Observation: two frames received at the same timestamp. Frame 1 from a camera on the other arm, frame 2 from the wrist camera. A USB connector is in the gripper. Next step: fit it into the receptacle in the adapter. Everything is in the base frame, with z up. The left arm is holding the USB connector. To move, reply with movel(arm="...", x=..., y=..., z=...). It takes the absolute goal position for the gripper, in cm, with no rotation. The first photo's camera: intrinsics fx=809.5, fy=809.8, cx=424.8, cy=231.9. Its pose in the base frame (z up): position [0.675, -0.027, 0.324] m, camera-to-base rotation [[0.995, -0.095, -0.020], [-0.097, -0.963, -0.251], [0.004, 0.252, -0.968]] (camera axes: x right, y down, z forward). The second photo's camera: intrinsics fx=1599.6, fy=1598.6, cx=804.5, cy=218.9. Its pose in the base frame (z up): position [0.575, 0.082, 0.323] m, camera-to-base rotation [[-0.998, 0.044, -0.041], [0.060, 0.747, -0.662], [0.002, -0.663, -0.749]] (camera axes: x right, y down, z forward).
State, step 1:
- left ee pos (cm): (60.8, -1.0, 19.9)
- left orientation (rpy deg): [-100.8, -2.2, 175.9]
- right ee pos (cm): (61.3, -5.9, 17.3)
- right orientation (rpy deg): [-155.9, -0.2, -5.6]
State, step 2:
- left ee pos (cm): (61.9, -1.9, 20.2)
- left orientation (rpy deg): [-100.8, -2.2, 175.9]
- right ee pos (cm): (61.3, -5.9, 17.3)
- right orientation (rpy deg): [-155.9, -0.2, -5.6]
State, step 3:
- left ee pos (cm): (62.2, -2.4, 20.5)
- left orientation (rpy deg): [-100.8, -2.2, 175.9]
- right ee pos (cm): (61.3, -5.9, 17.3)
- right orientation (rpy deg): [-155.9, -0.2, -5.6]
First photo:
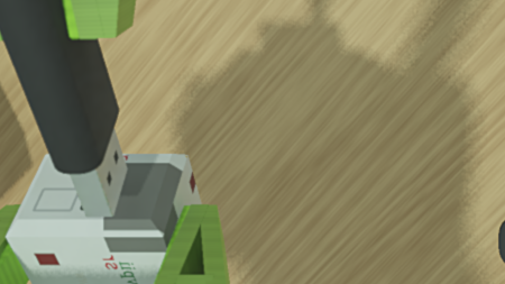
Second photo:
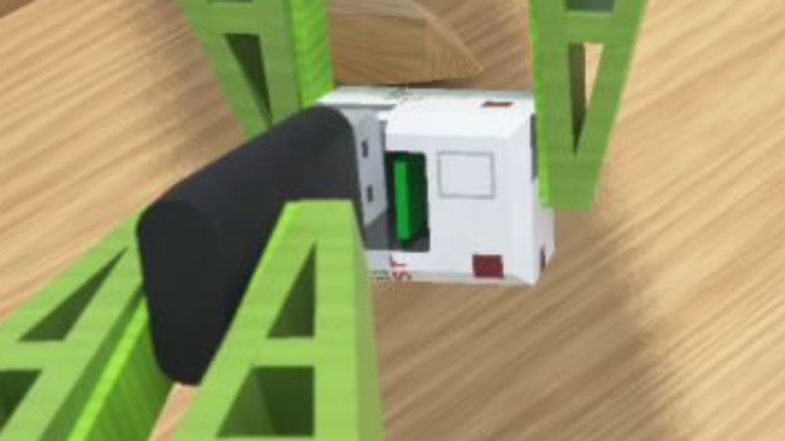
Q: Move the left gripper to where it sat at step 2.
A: movel(arm="left", x=61.9, y=-1.9, z=20.2)
